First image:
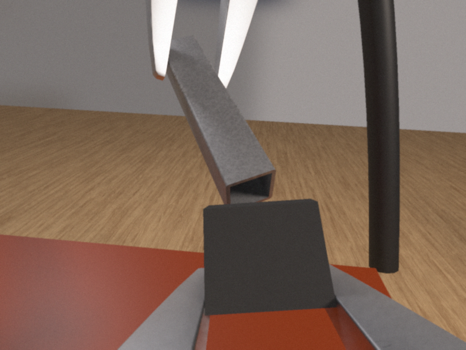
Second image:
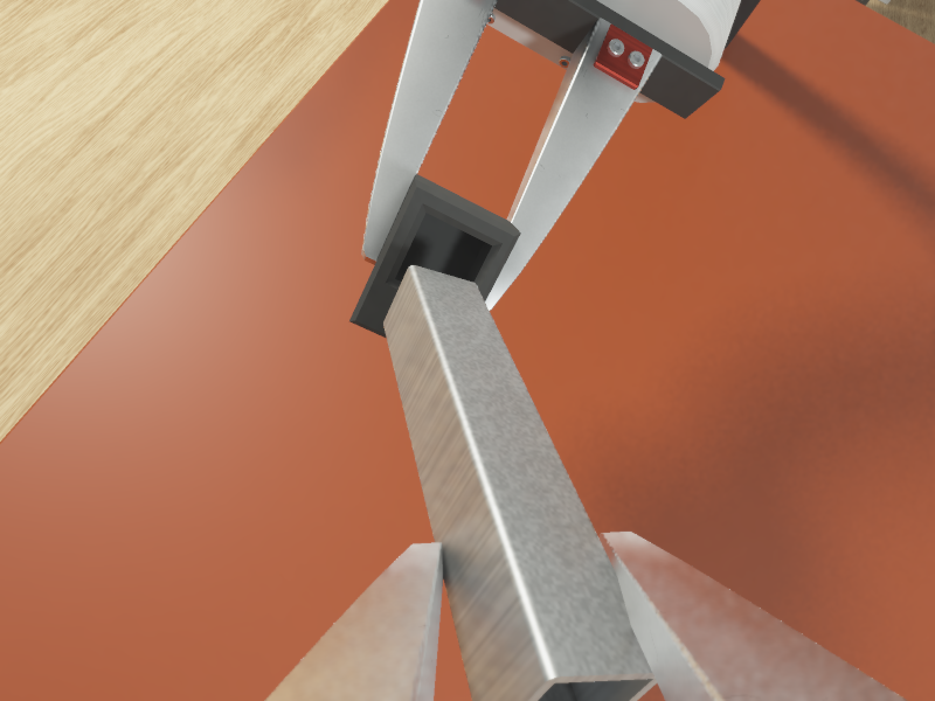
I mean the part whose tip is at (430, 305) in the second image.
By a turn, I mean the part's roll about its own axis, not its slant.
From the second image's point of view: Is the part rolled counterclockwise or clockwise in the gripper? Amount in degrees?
clockwise, 28.9 degrees
